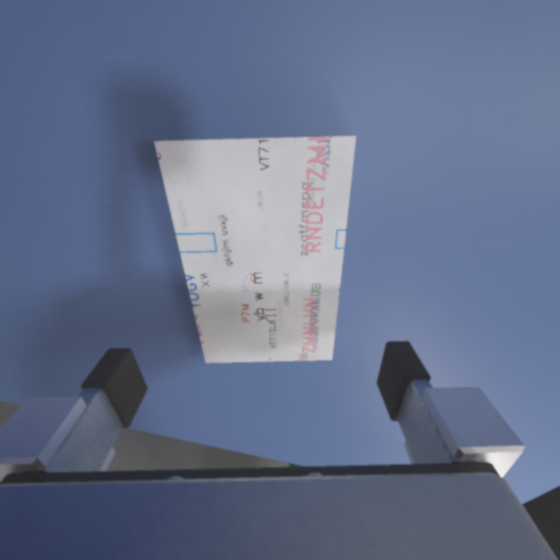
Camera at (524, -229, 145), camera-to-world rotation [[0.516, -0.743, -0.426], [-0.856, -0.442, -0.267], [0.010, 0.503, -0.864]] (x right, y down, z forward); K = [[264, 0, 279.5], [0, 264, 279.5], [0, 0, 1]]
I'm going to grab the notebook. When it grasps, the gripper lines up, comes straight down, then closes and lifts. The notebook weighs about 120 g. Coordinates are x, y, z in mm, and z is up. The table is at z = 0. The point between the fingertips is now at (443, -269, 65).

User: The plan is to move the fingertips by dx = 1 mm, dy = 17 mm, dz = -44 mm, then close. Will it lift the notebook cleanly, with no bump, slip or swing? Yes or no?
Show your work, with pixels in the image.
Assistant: Open fingertips: (145, 296) and (332, 291)
Their height above the table: 21 mm
Way in: clear.
Between the pads: nothing. They close 9 mm short of it.
Answer: No

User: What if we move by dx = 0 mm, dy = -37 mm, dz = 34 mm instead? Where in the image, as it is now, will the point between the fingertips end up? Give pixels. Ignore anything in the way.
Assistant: (345, 475)
